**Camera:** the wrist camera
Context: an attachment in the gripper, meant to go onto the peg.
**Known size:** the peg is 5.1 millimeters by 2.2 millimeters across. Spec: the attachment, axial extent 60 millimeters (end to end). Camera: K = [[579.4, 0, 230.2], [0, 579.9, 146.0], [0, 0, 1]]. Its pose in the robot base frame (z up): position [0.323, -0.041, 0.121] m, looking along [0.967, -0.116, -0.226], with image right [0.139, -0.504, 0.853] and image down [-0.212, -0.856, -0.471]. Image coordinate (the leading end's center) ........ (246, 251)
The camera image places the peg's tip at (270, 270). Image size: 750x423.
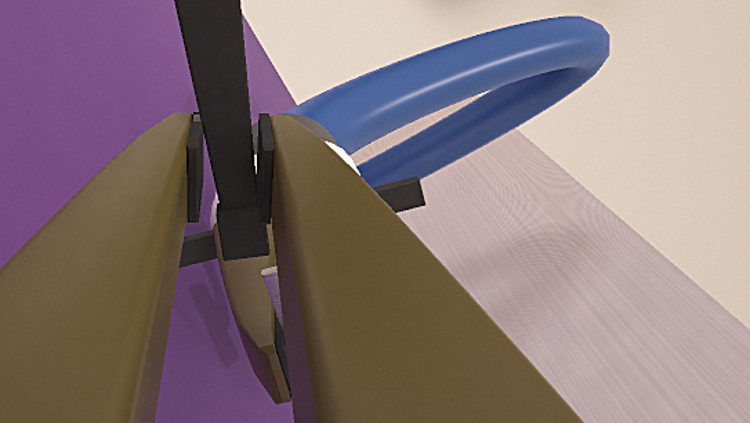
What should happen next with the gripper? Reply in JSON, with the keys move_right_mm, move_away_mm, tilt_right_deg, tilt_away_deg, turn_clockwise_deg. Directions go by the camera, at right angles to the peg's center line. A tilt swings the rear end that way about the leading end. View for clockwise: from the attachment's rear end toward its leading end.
{"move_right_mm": 3.9, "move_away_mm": 4.1, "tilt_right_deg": -11, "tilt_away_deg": -14, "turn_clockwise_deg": 2}

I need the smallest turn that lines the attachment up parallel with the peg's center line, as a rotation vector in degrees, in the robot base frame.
[-7, -6, 15]

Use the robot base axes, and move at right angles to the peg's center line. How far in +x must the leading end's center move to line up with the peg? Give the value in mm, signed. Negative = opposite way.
4.7

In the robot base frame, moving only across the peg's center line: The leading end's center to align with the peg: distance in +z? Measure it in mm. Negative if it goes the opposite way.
3.1

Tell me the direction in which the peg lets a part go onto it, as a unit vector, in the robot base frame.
[0.33, -0.91, -0.24]

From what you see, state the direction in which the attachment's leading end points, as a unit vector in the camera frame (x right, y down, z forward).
[0.15, 0.96, 0.24]

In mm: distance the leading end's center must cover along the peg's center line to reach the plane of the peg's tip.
11.7 mm

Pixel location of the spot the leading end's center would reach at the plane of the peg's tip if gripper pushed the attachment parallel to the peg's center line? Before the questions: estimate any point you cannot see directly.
(260, 286)
